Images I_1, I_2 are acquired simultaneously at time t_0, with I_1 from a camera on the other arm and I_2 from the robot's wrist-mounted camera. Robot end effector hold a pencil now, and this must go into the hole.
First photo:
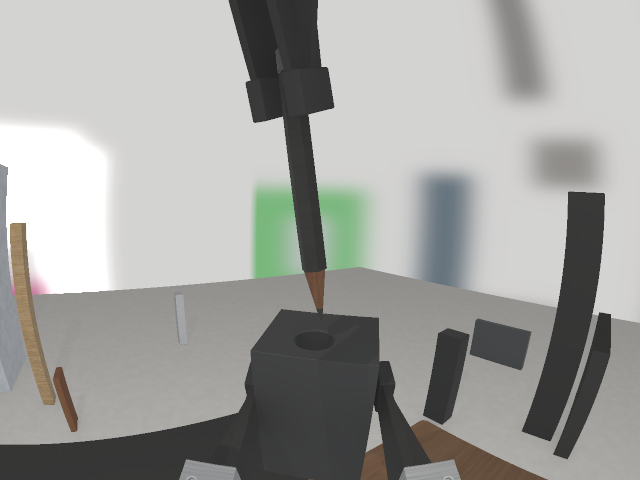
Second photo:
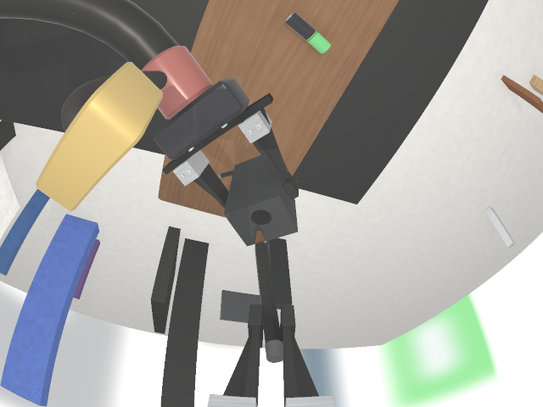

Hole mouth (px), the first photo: (314, 339)
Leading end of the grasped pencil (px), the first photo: (321, 319)
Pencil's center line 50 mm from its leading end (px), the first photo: (304, 191)
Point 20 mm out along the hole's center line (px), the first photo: (315, 293)
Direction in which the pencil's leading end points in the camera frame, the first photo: [0.12, 0.98, 0.17]
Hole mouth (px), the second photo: (261, 218)
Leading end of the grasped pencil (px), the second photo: (258, 227)
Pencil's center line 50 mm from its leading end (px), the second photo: (264, 278)
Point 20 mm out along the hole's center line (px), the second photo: (260, 236)
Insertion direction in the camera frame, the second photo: [0.01, -0.63, 0.77]
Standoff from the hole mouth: 9.0 mm
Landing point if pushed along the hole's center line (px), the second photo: (258, 219)
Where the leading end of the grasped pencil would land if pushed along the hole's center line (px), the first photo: (320, 339)

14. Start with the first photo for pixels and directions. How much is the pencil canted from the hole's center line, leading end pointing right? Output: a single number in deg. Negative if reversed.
+8.3

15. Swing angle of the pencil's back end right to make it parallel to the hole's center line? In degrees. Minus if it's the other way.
+8.3

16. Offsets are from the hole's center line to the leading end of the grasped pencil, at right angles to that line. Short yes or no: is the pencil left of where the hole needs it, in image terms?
No

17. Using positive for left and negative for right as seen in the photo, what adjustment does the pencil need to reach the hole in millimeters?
+2.4 mm

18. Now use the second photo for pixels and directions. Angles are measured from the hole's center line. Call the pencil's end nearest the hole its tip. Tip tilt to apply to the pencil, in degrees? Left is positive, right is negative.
-7.0°

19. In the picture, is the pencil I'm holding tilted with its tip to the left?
Yes
